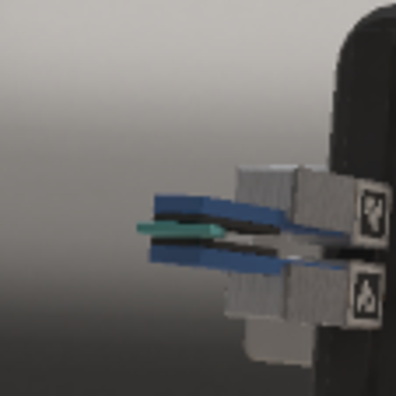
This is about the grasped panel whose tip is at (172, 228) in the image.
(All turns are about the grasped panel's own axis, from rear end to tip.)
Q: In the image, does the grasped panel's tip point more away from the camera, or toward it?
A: Toward
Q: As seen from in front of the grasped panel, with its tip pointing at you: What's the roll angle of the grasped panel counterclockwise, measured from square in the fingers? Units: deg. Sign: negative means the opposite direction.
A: 4
